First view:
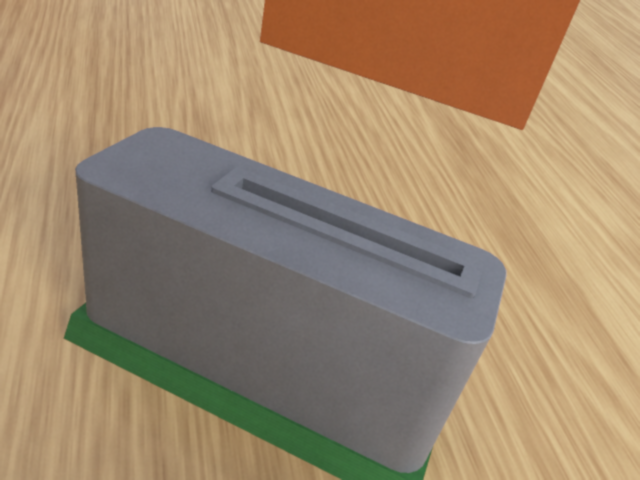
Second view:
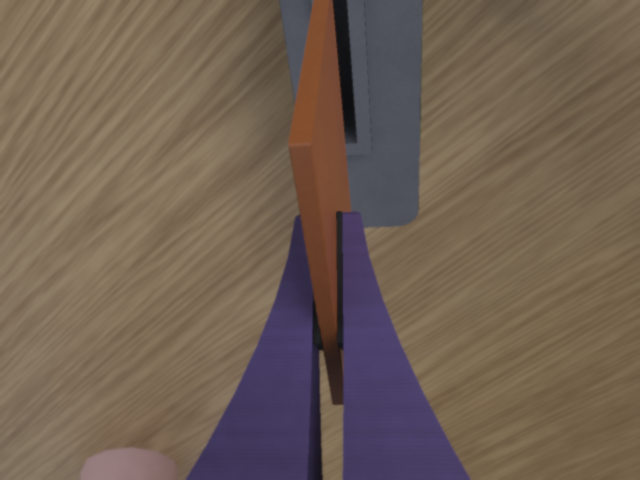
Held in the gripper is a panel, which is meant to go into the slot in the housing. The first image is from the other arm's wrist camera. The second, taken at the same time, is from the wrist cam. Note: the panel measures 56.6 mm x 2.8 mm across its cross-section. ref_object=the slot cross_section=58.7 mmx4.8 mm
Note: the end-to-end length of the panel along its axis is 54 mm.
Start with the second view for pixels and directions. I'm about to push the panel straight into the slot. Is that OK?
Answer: Yes. It's lined up and straight, so slide it straight in.
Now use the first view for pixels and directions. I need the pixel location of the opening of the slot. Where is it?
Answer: [345, 224]
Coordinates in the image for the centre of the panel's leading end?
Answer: [386, 82]
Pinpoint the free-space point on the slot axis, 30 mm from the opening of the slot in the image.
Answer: [376, 108]
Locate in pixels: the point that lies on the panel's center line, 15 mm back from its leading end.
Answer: [406, 5]
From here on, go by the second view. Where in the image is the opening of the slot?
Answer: [341, 50]
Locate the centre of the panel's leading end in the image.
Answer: [336, 118]
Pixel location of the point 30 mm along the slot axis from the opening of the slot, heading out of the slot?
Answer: [337, 107]
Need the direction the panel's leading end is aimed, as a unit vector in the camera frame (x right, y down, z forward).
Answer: [0.06, -0.68, 0.73]
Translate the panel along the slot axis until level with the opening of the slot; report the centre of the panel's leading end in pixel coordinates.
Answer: [341, 47]
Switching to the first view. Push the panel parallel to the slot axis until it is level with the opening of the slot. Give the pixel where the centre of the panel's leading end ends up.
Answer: [347, 225]
